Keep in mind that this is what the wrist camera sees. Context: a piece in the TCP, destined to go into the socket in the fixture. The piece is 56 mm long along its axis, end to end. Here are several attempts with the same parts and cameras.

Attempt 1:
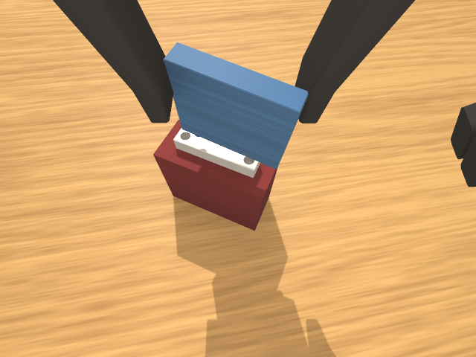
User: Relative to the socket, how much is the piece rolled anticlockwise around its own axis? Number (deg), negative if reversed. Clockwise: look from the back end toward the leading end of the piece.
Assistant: -0.8
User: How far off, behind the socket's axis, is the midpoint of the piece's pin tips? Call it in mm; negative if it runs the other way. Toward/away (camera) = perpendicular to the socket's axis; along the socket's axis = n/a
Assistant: -5.5
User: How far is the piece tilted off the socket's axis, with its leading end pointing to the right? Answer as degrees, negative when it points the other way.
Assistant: -1.0
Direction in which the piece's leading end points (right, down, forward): [-0.04, 0.39, 0.92]

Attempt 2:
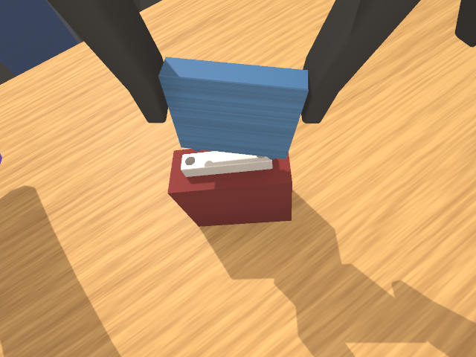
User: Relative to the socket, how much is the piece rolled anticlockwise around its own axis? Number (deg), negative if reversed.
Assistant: -7.4
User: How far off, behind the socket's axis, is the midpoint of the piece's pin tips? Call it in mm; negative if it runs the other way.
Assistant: -2.1
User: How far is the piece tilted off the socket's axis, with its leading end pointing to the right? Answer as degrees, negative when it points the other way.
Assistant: -9.7
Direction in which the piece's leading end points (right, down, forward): [-0.01, 0.46, 0.89]

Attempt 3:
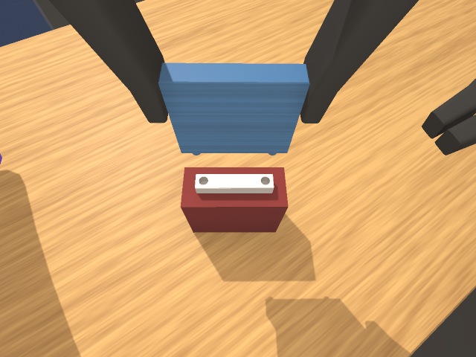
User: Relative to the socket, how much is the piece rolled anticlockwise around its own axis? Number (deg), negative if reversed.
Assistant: 0.0
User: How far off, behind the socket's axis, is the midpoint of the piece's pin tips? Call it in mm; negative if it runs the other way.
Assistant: 0.0
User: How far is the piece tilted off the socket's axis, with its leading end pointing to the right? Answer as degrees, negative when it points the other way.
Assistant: 0.0
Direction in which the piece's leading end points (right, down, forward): [-0.01, 0.46, 0.89]

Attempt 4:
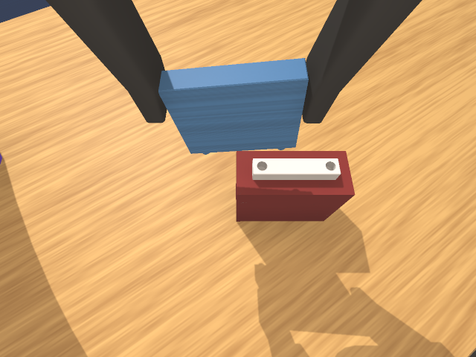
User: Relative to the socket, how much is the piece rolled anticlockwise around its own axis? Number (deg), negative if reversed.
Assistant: 0.0
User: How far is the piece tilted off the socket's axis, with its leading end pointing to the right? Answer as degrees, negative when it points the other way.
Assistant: 6.5
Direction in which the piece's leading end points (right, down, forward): [0.10, 0.41, 0.91]

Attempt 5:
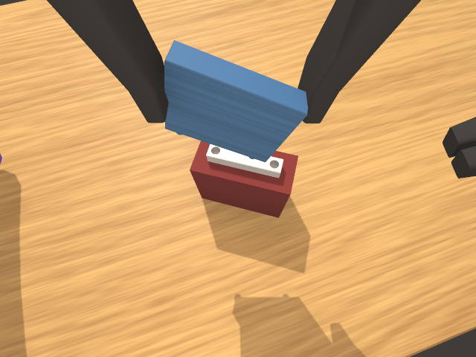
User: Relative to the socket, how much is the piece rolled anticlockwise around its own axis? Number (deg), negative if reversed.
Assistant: 2.4
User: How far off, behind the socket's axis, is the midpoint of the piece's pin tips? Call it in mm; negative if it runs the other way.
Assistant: -8.4
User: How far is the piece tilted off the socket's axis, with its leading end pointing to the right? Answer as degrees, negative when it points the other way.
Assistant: -15.3
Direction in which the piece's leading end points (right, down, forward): [-0.26, 0.33, 0.91]

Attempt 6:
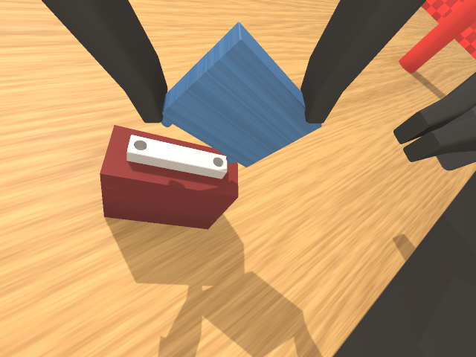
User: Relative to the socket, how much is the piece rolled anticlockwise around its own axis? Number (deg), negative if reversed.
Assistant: 0.6
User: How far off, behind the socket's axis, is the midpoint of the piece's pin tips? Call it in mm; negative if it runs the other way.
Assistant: 2.1
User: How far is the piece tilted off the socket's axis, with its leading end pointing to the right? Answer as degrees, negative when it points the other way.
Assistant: -23.4
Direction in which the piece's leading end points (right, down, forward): [-0.74, 0.38, 0.56]

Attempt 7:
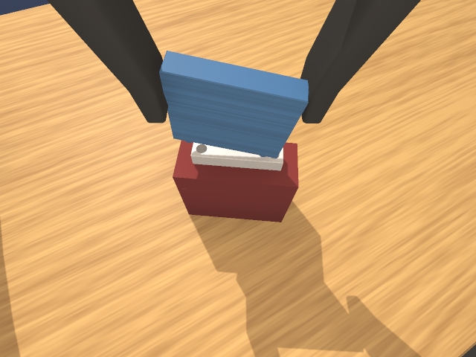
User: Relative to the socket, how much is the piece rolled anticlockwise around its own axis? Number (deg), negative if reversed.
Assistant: -3.3
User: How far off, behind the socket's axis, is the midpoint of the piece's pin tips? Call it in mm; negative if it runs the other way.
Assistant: 0.5
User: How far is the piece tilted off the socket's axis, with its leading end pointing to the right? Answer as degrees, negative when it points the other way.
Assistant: -6.0
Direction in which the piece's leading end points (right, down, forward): [-0.12, 0.37, 0.92]

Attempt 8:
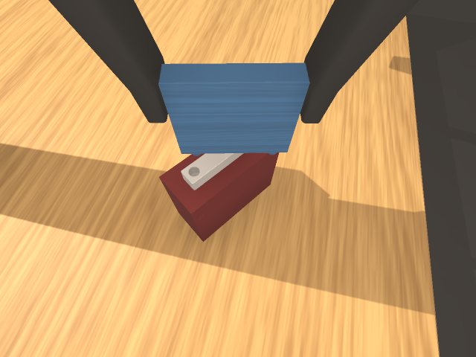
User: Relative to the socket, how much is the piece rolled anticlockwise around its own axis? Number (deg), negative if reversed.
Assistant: -40.7
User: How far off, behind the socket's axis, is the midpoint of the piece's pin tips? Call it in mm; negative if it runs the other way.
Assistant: -5.4
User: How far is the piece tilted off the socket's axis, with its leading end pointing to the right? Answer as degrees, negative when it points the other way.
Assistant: 0.0
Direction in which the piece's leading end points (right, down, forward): [-0.01, 0.46, 0.89]
